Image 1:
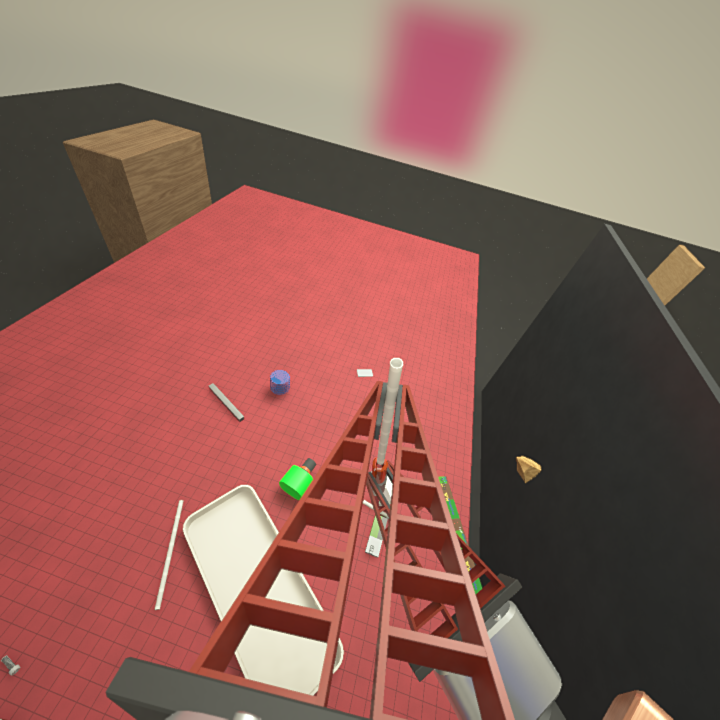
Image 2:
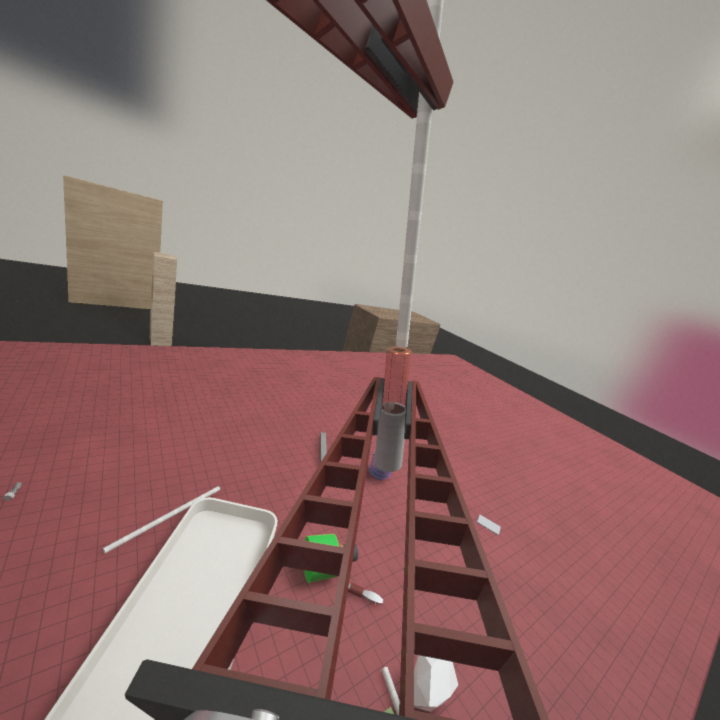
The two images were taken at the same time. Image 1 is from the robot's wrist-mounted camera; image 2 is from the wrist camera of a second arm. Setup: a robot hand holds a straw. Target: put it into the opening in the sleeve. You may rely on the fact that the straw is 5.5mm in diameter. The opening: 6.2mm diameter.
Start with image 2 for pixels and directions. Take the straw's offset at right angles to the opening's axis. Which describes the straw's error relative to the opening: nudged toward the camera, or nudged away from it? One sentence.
It's nudged away from the camera.
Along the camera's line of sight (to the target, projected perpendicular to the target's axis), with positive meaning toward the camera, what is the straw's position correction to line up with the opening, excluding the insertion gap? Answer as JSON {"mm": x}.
{"mm": 1}
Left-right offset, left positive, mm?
-1 mm
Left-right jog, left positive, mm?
1 mm
